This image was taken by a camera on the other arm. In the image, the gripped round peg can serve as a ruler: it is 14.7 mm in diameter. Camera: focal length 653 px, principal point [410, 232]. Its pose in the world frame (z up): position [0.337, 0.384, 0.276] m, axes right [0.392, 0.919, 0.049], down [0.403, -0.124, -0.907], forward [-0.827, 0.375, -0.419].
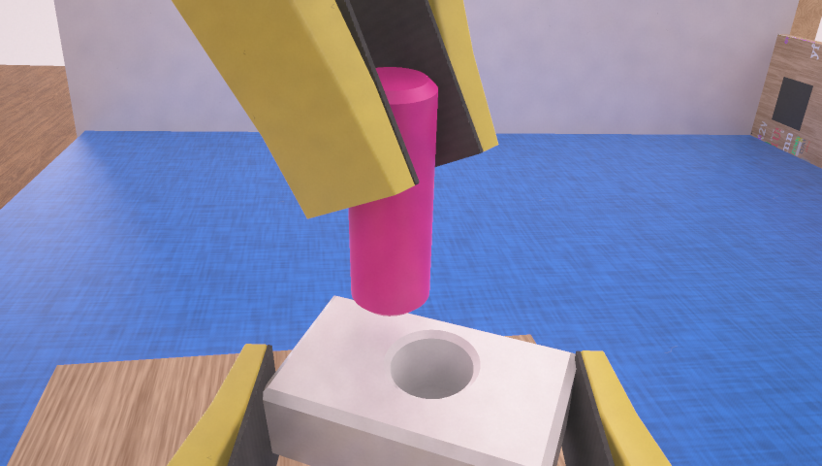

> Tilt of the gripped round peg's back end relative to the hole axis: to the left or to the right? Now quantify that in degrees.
right, 2°

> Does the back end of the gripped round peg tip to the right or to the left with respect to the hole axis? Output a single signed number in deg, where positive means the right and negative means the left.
2

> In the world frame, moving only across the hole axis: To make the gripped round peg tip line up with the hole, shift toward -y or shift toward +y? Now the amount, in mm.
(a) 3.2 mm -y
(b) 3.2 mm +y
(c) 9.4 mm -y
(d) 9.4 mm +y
b

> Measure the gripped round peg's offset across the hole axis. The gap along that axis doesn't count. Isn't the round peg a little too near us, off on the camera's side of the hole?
No

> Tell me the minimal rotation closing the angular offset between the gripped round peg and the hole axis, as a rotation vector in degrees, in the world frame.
[3, 1, 0]

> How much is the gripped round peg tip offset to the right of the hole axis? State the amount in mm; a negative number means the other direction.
-7.4

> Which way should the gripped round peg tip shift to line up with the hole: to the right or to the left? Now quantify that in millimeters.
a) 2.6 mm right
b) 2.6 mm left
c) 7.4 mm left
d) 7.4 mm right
d

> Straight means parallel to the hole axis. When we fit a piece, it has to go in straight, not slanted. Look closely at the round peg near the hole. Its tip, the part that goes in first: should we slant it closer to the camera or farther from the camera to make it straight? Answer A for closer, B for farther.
B

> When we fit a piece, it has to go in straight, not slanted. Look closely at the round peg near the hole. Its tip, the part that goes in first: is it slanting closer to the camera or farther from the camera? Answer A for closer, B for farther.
A

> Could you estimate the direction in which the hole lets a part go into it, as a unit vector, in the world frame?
[-0.11, 0.12, -0.99]
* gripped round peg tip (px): [390, 296]
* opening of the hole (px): [431, 362]
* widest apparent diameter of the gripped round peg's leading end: 61 px
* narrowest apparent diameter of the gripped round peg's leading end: 37 px
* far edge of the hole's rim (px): [430, 333]
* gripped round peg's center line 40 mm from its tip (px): [391, 91]
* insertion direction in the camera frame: [0.02, 0.83, 0.55]
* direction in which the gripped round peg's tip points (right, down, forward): [-0.02, 0.86, 0.52]
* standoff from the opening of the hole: 7.6 mm
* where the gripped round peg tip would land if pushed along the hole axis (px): [391, 327]
